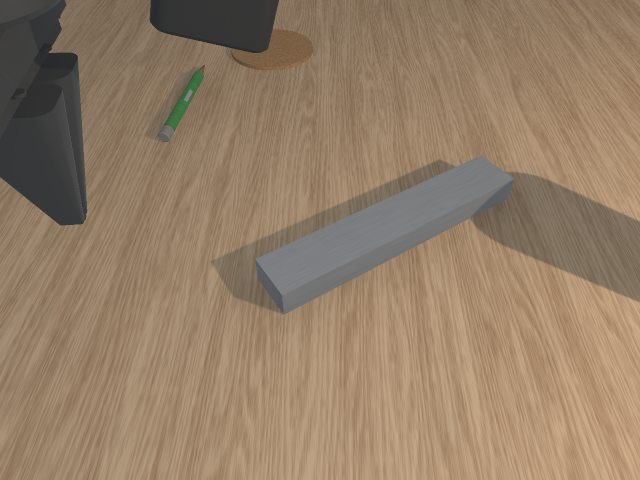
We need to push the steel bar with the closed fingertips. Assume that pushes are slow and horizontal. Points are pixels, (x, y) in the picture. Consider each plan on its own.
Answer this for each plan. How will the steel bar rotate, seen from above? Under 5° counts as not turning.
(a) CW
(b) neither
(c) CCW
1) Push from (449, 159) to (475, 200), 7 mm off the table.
a
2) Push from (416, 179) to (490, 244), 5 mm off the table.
a
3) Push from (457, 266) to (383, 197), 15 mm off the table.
c
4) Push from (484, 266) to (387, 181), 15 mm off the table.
c
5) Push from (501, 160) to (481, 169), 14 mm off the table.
b
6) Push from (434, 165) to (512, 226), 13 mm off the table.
a
